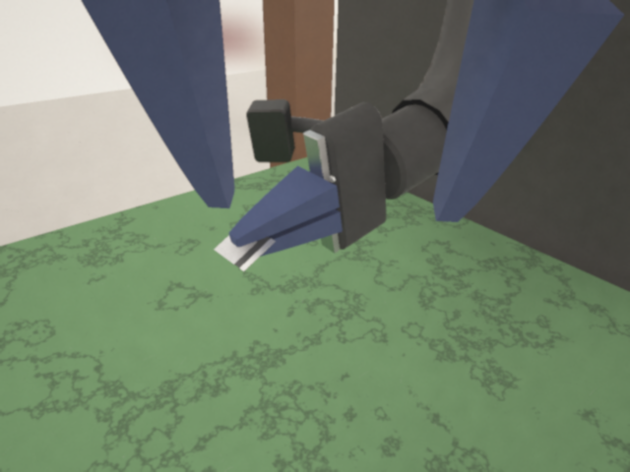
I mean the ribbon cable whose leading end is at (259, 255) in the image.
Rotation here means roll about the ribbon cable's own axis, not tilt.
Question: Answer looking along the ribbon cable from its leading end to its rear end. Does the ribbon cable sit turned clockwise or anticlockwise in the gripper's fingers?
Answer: anticlockwise
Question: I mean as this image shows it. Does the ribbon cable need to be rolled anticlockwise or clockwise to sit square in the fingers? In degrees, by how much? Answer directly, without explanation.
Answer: 13 deg clockwise
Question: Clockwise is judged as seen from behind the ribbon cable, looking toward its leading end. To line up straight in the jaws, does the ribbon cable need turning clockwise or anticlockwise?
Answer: anticlockwise
